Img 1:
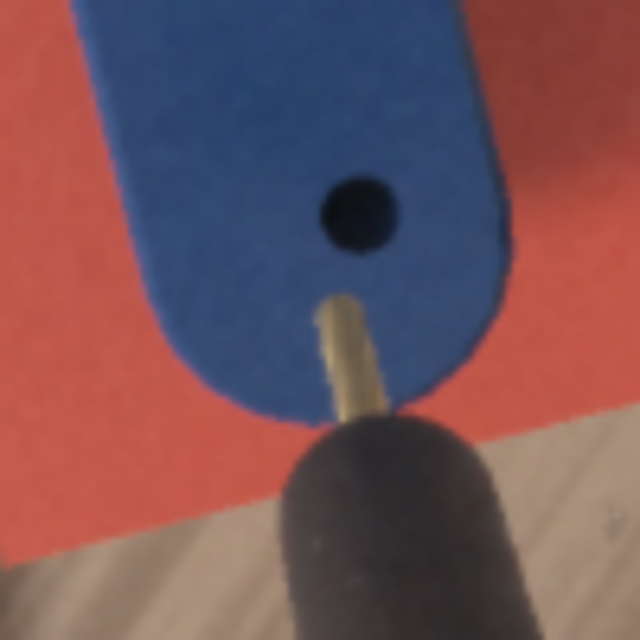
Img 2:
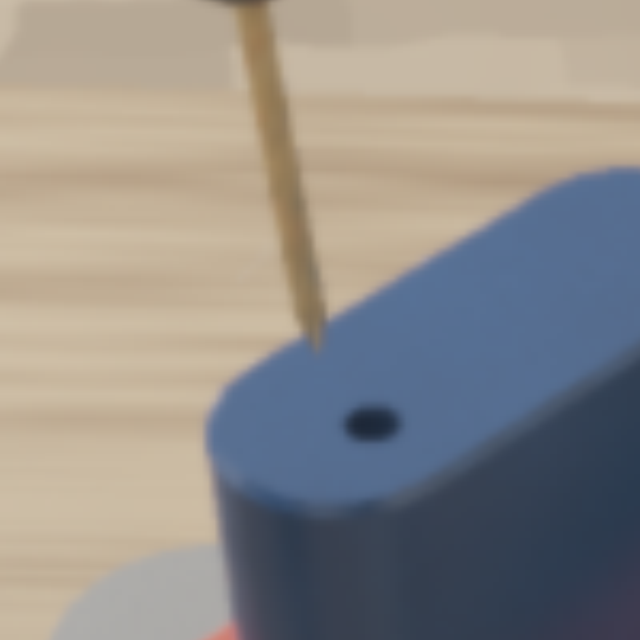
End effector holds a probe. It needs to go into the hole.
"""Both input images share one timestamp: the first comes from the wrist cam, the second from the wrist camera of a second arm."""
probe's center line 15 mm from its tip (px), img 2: (282, 168)

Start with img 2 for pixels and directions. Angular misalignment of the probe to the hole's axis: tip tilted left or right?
right

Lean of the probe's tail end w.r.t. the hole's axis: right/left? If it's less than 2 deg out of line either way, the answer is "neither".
left
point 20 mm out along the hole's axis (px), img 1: (394, 312)
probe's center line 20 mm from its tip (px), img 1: (368, 432)
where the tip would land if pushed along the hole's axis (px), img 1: (327, 268)
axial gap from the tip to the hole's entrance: 0.0060 m
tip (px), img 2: (317, 352)
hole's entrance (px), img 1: (360, 215)
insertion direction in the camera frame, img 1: [-0.09, -0.15, 0.98]

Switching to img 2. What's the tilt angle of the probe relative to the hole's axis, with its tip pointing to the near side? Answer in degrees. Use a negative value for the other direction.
-1
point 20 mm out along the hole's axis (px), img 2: (344, 178)
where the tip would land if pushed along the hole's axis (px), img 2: (326, 423)
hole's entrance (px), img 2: (372, 423)
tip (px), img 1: (336, 297)

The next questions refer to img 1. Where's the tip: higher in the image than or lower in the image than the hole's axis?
lower

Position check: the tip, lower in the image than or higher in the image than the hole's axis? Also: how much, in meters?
0.0026 m lower
